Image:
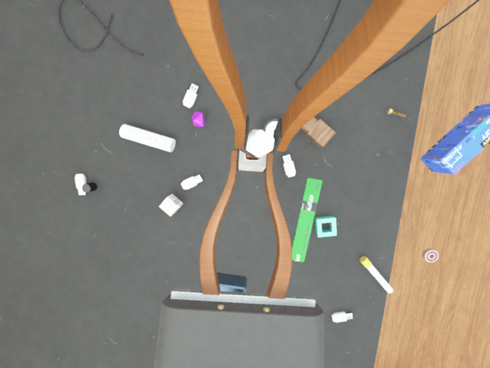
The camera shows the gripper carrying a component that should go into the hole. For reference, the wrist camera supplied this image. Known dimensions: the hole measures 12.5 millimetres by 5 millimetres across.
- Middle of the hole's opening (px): (252, 157)
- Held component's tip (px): (247, 151)
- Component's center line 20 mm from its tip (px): (256, 144)
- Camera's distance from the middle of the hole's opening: 18.8 cm
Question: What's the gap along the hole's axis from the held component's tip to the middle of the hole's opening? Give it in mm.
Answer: Can't tell exactly when looking along the axis: probably 6 to 26 mm. A side view would settle it.
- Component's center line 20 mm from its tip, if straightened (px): (248, 143)
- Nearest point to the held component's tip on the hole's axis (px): (254, 149)
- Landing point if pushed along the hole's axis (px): (246, 158)
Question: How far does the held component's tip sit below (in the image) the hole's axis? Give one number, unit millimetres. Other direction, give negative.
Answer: 1
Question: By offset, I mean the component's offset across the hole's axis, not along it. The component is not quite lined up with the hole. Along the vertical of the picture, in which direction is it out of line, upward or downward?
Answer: Downward
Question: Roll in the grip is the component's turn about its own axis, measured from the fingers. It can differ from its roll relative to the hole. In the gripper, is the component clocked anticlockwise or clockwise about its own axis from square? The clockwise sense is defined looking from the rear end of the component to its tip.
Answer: Clockwise
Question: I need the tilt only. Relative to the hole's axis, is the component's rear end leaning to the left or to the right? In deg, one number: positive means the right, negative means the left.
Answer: 14
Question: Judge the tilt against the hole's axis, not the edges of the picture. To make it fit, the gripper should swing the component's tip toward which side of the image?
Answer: Right
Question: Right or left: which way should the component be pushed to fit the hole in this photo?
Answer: It should be pushed to the right.
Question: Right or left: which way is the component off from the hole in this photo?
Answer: It's off to the left.
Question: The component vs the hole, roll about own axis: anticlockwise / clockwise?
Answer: Clockwise
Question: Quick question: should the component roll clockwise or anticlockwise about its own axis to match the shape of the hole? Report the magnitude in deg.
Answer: 25 degrees anticlockwise
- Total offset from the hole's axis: 5 mm
